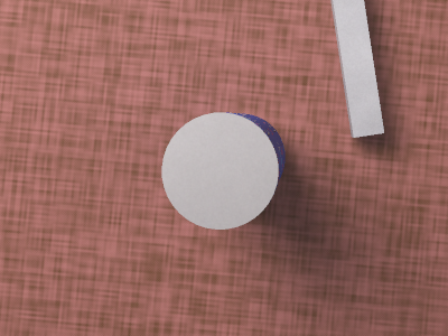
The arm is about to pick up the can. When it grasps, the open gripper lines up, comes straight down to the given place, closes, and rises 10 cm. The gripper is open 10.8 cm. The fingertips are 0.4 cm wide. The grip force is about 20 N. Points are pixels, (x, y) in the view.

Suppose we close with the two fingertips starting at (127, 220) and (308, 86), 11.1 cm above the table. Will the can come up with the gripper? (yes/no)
yes
